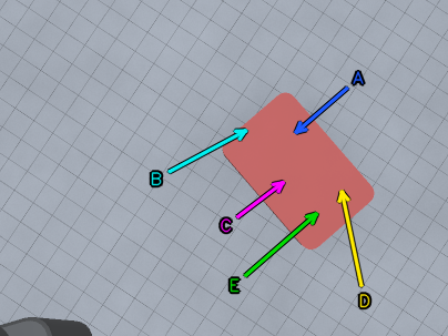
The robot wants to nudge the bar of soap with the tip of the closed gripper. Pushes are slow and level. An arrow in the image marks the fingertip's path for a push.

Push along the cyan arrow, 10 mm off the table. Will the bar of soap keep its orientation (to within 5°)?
No
